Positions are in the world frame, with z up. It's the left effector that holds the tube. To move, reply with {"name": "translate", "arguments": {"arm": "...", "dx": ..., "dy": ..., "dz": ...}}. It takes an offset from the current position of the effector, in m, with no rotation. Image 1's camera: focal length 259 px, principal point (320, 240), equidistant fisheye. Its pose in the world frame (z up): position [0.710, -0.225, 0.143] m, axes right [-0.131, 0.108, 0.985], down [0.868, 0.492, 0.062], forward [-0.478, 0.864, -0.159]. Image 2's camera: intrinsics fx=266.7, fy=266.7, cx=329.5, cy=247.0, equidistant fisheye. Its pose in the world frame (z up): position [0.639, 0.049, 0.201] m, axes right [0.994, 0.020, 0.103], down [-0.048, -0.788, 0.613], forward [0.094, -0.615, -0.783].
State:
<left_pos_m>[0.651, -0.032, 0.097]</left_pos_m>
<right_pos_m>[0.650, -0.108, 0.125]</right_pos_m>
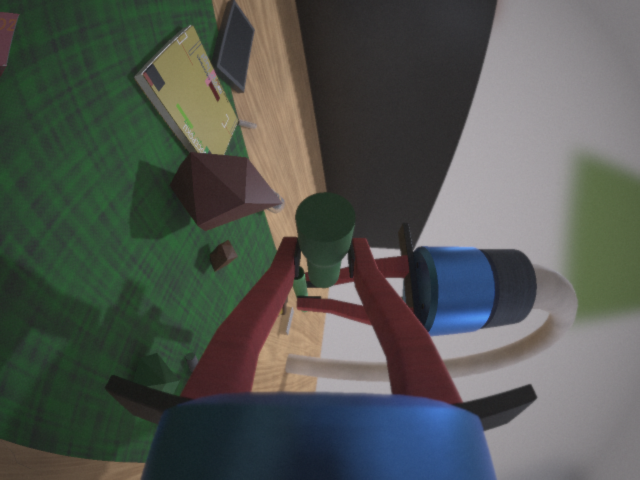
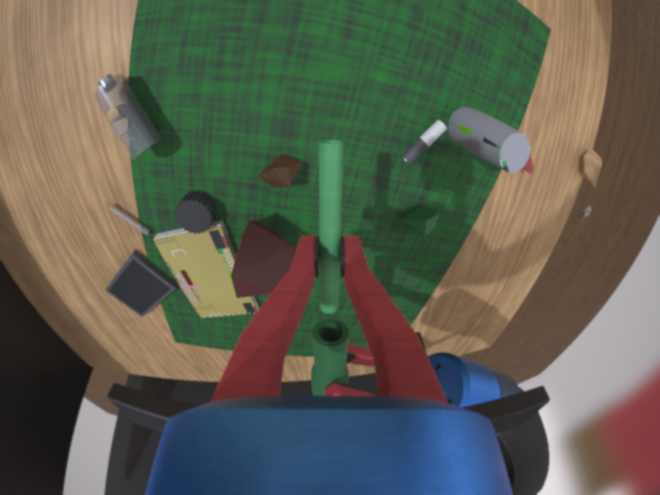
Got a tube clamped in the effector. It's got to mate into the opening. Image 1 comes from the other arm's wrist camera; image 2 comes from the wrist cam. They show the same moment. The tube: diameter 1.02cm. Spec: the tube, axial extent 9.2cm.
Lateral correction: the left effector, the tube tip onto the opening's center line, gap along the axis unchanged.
{"name": "translate", "arguments": {"arm": "left", "dx": -0.001, "dy": 0.002, "dz": 0.018}}
